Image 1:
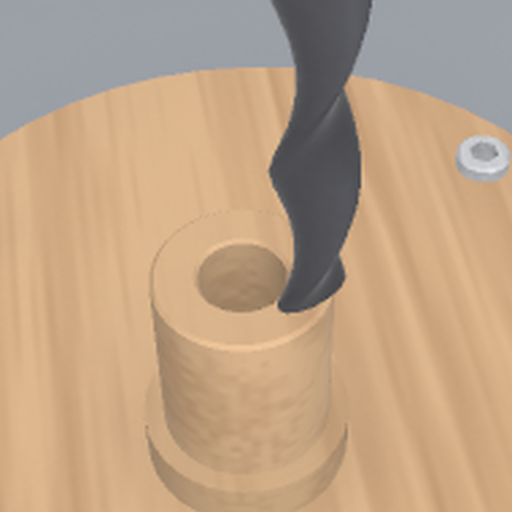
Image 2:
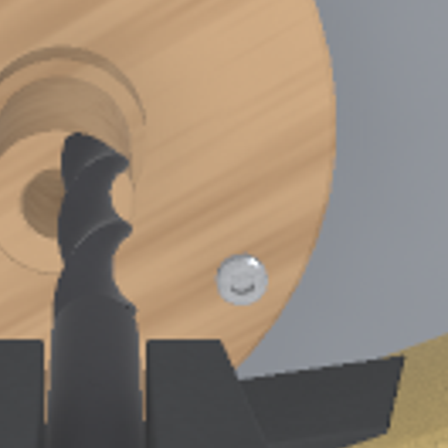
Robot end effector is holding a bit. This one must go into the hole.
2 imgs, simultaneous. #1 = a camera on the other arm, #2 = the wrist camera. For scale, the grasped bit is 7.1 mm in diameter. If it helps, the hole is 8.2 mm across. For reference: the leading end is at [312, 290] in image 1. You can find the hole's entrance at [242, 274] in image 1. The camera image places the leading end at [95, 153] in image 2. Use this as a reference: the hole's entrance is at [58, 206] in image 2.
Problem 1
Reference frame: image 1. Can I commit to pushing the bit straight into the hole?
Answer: Not yet. Shift the bit 6 mm to the left and 7 mm further from the camera. Then slide it straight in.
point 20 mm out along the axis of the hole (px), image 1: [236, 110]
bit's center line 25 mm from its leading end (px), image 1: [317, 60]
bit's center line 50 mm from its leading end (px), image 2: [95, 372]
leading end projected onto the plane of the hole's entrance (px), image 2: [95, 135]
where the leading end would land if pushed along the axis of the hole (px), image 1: [310, 332]

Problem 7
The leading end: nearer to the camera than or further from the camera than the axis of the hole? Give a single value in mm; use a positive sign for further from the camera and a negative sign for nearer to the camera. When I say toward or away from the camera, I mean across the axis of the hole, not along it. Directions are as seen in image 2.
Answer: -8

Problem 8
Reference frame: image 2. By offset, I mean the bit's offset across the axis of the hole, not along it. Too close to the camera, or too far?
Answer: Too close.
